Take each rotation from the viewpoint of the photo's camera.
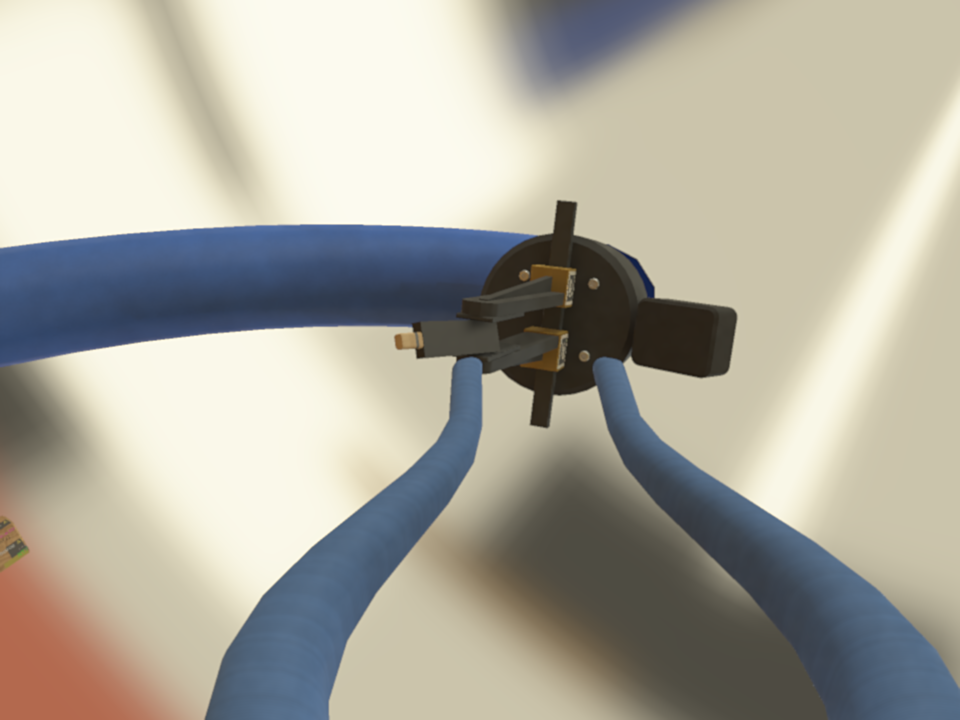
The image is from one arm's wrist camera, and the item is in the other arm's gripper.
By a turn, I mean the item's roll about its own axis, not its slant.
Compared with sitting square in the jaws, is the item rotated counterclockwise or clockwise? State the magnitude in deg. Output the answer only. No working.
Counterclockwise, 17°
